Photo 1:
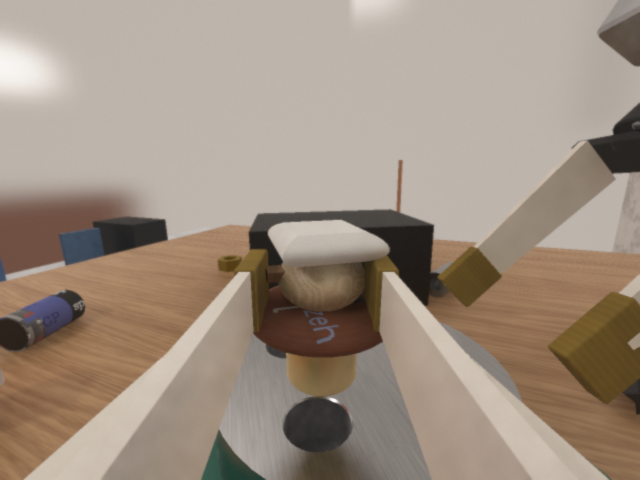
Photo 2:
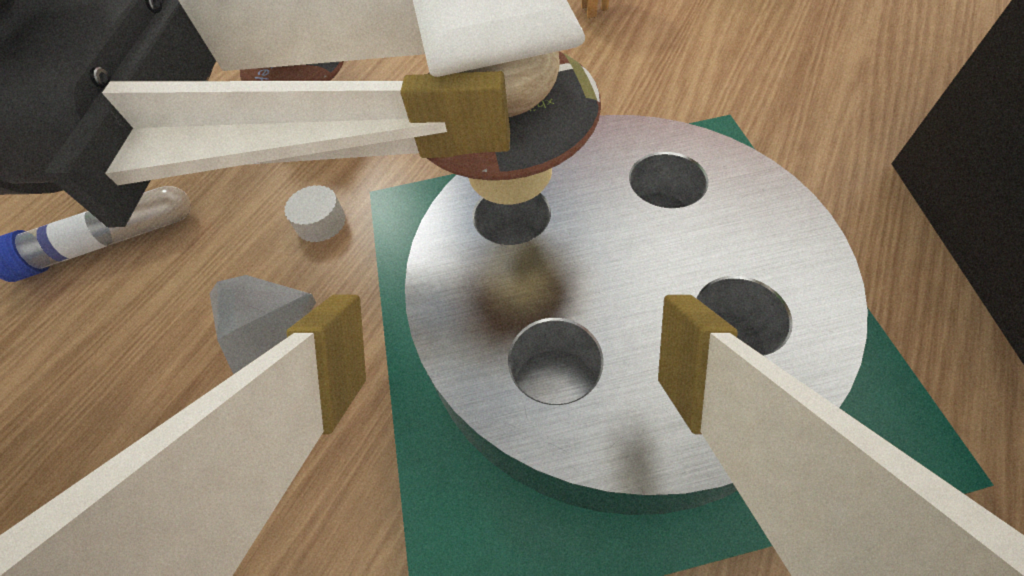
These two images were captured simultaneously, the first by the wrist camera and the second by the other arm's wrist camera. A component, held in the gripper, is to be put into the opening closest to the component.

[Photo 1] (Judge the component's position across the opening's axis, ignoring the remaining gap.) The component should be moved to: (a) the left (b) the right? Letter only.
a
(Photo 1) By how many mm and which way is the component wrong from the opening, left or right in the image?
1.9 mm right
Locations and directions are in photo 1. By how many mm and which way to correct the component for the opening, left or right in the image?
1.9 mm left
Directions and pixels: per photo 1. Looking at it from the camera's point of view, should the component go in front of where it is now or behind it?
front
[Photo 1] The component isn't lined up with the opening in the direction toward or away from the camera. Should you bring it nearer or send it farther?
Nearer
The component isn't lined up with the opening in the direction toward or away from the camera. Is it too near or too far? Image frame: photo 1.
Too far
